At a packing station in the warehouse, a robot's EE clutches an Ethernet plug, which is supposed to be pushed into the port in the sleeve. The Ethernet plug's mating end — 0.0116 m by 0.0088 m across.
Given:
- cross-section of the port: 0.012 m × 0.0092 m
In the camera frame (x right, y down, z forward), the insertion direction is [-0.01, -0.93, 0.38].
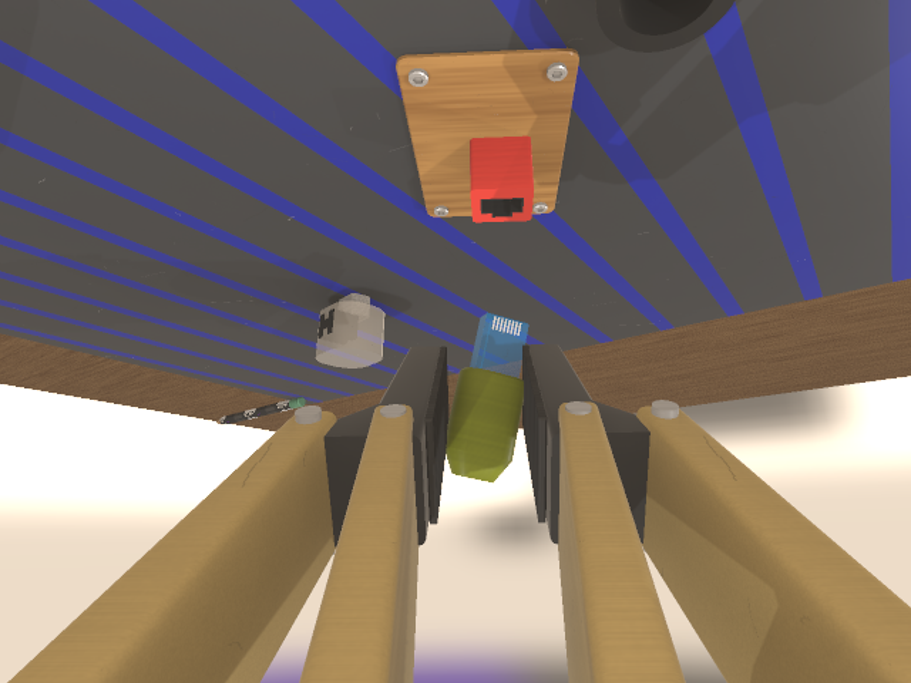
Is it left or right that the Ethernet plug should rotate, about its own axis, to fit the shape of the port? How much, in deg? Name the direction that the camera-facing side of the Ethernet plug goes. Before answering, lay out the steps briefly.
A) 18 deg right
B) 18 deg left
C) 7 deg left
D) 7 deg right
Across its tip, its midline runs from (483, 314) to (524, 325)
Matched to the port, that would run from (483, 316) to (526, 324)
So it's rolled about 18° right
Answer: B
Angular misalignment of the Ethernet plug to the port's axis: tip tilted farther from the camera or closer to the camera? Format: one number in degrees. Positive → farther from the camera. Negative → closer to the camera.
-7
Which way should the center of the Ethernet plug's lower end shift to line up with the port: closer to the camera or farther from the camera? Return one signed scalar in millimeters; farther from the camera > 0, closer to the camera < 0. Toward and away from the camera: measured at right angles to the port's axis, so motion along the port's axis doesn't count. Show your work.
Tip at (504, 320), port at (502, 205)
Gap along the axis ≈ 40.2 mm
Pushed straight in, it lands at (500, 191)
Its miss has a component of 14.2 px closer to the camera
Scale that way ≈ 1.91 px/mm
Offset = 14.2 / 1.91 = 7.4 mm
Answer: 7.4
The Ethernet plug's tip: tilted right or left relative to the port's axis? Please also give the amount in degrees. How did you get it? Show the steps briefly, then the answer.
Tip at (504, 320)
30 mm back along its center line: (481, 433)
If it were straight, that would be at (508, 434)
The difference has a component of 27.3 px left
At about 4.04 px/mm, that's 27.3 / 4.04 = 6.8 mm
Its tail end leans asin(6.8 / 30) = 13° that way, so its tip points right
Answer: Right, 13 deg
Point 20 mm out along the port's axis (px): (504, 264)
